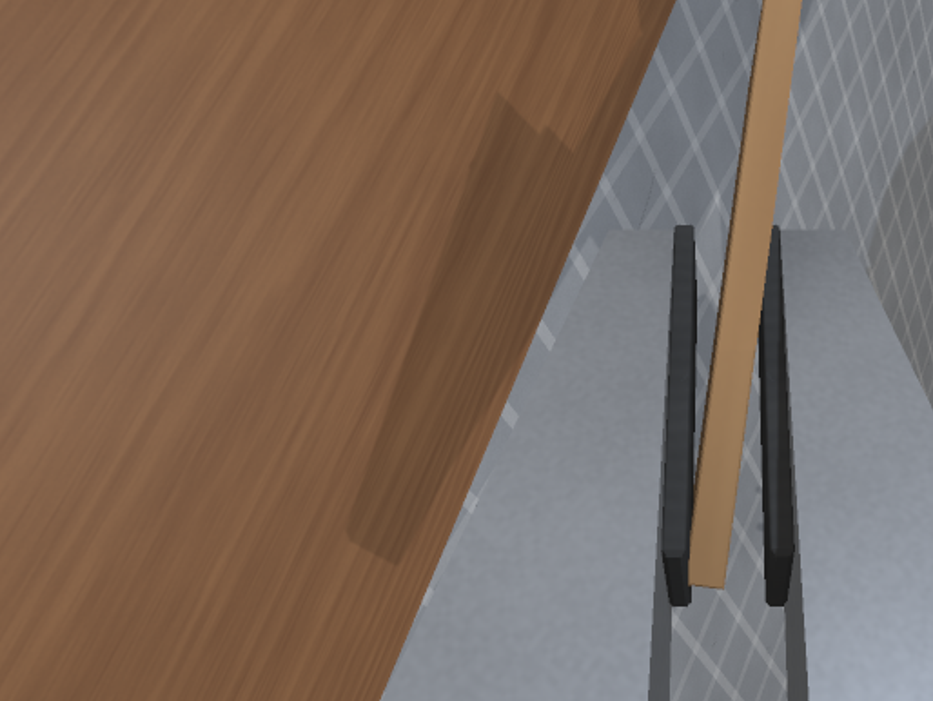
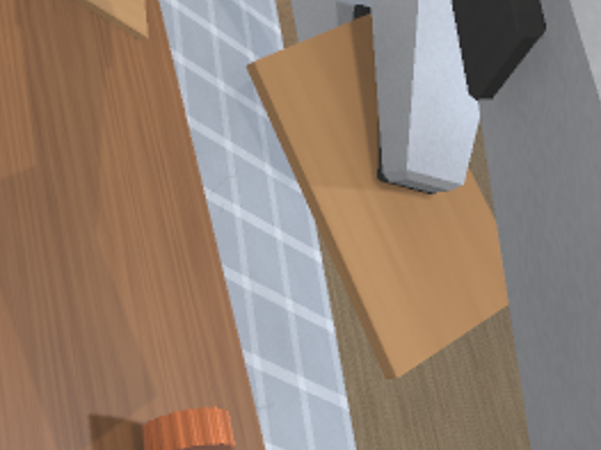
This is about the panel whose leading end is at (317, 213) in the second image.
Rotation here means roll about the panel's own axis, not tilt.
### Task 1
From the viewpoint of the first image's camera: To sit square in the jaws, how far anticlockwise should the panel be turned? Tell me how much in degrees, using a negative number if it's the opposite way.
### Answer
8

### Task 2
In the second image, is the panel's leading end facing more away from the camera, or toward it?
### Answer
toward
